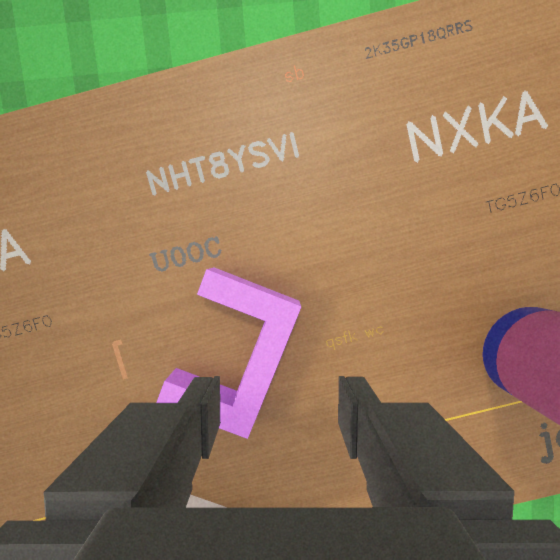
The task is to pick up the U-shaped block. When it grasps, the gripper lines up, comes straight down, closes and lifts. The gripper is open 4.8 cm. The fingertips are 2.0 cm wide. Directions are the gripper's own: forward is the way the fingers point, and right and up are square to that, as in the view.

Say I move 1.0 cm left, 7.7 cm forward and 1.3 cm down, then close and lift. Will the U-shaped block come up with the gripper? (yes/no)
yes
